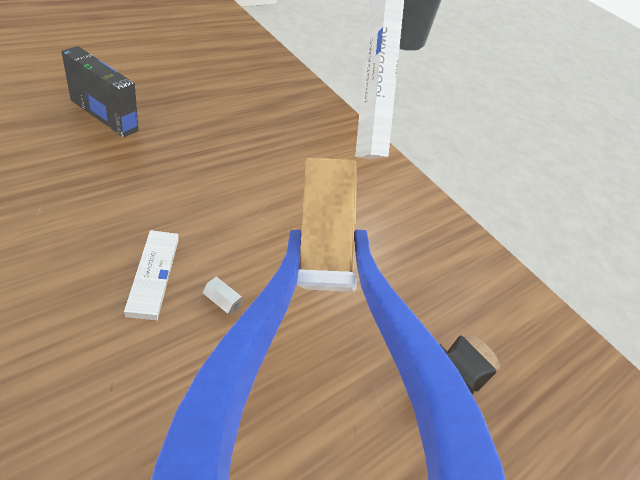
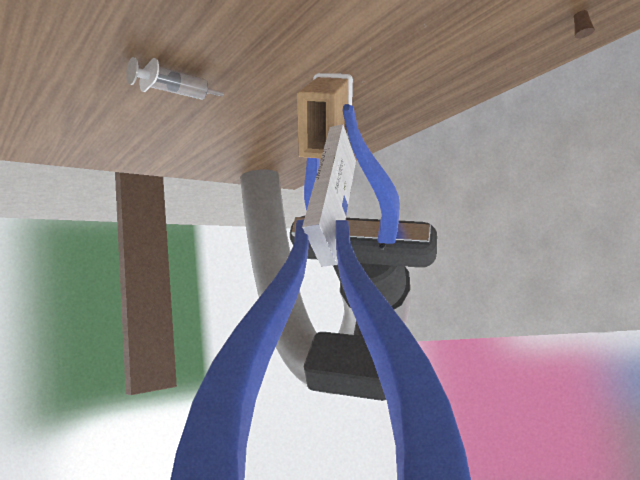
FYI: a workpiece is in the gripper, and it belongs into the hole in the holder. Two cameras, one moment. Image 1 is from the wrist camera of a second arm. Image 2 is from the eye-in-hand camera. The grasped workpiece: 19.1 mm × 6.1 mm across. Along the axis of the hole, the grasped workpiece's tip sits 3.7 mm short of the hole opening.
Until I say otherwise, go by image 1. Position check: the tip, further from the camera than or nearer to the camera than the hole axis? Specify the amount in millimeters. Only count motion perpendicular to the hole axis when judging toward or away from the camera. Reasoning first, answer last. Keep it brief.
Image 1: tip at (370, 157), hole at (333, 171)
Image 2: tip at (343, 144), hole at (315, 126)
Let g be the gap along the axis, d the offset away from image 1's camera, and s the offset to the right in image 1
s ≈ 13.1 mm
In image 1 it looks 5.6 mm out along the axis: 0.96 g - 0.28 d + 0.01 s = 5.6
In image 2 it looks 14.2 mm across the axis (right is positive): -0.66 d + 0.75 s = 14.2
Solving: g = 3.8 mm, d = -6.6 mm
=> 6.6 mm nearer
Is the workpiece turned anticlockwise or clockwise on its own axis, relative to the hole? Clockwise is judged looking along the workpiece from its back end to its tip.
Anticlockwise
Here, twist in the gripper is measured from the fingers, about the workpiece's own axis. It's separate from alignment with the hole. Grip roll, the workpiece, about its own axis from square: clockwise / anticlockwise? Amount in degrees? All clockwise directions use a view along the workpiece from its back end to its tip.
20 deg anticlockwise
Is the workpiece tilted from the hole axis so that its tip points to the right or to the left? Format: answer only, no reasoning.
Left
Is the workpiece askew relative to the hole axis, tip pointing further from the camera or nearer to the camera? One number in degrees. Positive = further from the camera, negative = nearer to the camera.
14
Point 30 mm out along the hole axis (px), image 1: (337, 92)
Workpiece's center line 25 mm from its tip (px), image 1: (378, 83)
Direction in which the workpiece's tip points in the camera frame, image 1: [-0.09, 0.99, 0.10]
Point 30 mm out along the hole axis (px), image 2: (299, 146)
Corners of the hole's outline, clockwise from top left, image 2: (306, 101), (325, 102), (325, 150), (306, 149)
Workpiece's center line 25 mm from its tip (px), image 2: (336, 176)
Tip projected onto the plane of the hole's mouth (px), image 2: (344, 141)
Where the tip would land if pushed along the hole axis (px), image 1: (370, 167)
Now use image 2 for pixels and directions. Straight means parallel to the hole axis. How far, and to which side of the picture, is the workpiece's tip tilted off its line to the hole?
3° to the left
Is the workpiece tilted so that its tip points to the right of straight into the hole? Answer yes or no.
no
